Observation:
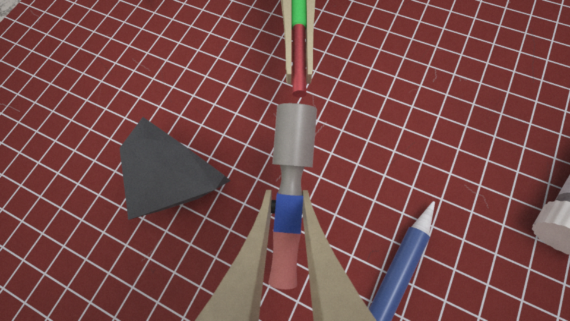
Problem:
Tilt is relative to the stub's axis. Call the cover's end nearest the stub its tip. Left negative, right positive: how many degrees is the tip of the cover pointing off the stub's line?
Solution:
5°
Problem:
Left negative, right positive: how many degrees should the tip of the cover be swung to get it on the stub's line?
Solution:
-5°
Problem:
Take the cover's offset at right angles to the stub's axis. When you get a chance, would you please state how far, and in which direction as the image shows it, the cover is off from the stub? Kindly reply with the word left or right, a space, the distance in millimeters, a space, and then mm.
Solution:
left 1 mm
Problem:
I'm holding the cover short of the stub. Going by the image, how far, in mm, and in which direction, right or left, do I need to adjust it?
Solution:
1 mm, right
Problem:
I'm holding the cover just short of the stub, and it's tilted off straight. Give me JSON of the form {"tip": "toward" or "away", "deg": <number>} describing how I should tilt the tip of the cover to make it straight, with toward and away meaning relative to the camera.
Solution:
{"tip": "away", "deg": 18}
